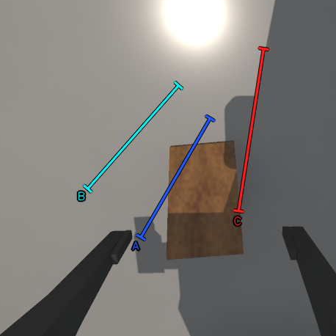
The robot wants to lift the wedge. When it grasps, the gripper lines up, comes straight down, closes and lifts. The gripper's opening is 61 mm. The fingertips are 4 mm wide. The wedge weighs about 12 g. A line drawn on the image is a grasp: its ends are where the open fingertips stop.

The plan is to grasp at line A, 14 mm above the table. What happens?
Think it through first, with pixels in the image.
Open fingertips: (140, 237) and (210, 118)
Way in: clear.
The fingers overlap it by 7 mm from their tips.
They meet a corner or a slope.
That's too steep for friction to hold.
Answer: It slips out of the fingers as they lift.
